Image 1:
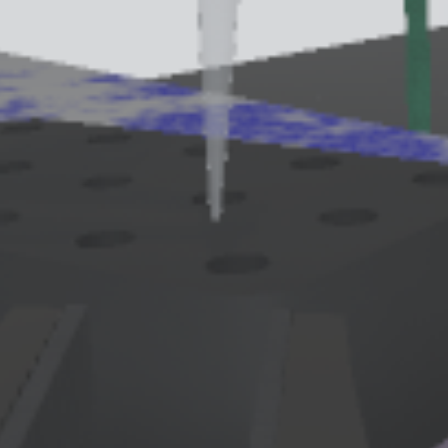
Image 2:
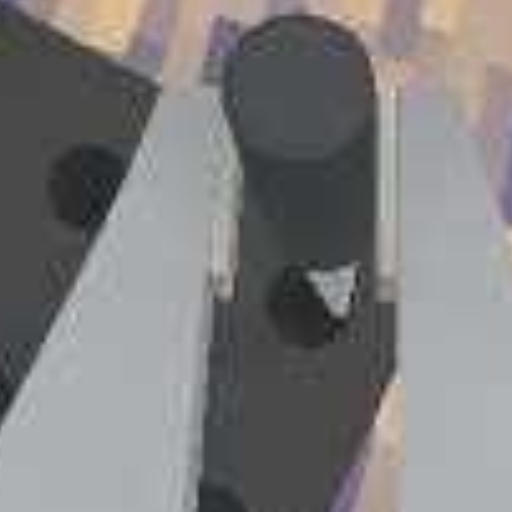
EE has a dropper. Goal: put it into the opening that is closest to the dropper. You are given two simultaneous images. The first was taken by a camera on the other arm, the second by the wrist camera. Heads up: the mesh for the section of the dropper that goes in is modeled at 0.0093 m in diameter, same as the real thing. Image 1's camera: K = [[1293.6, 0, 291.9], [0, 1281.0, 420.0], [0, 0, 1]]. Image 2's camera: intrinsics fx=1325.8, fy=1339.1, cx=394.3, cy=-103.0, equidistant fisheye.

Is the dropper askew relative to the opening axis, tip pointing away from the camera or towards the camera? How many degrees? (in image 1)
11° towards

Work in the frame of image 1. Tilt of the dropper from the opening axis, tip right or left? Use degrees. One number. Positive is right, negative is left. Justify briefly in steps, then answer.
Tip at [215, 218]
30 mm back along its center line: [217, 60]
If it were straight, that would be at [201, 62]
The difference has a component of 15.7 px right
At about 5.35 px/mm, that's 15.7 / 5.35 = 2.9 mm
Its tail end leans asin(2.9 / 30) = 6° that way, so its tip points left
Final answer: -6

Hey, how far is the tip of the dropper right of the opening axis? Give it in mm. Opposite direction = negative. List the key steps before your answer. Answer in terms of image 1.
Tip at [215, 218], opening at [237, 263]
Gap along the axis ≈ 10.1 mm
Pushed straight in, it lands at [219, 267]
Its miss has a component of 18.2 px left
Scale that way ≈ 5.04 px/mm
Offset = 18.2 / 5.04 = 3.6 mm
Final answer: -3.6

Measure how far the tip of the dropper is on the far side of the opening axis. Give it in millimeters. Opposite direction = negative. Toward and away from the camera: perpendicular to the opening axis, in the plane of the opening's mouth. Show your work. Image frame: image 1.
Image 1: tip at [215, 218], opening at [237, 263]
Image 2: tip at [340, 312], opening at [310, 303]
Let g be the gap along the axis, d the offset away from image 1's camera, and s the offset to the right in image 1
s ≈ -3.6 mm
In image 1 it looks 9.1 mm out along the axis: 0.95 g + 0.3 d = 9.1
In image 2 it looks 1.9 mm out along the axis: 0.23 g - 0.83 d + 0.51 s = 1.9
Solving: g = 10.1 mm, d = -1.7 mm
Final answer: -1.7
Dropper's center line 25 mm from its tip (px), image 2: [332, 272]
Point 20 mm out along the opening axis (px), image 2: [333, 278]
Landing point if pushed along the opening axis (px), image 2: [328, 322]

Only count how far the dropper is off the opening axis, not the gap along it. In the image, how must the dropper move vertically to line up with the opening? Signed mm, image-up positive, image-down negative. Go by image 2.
+2.9 mm
